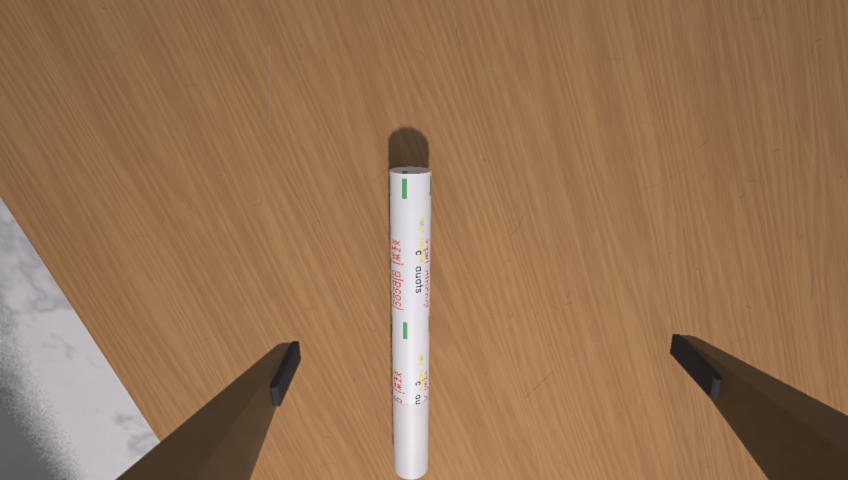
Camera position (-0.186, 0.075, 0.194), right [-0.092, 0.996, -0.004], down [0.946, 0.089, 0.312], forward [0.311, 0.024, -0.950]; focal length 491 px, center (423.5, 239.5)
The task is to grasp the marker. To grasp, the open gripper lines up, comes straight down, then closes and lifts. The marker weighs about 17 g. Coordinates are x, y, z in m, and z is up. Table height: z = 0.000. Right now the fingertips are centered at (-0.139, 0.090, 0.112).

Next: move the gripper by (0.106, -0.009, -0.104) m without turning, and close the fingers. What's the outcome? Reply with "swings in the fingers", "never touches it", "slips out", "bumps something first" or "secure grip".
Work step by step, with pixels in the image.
Open fingertips: (333, 431) and (486, 429)
Their height above the table: 0.008 m
Way in: clear.
The fingers overlap it by 0.008 m from their tips.
Width at the pads: 0.015 m
Once gripped, the pads press on it about 5° from head-on.
Weight: about 17 g
Center of mass: (410, 334), 0.050 m horizontally from the middle of where it's gripped
The pads can hold that.
Answer: secure grip
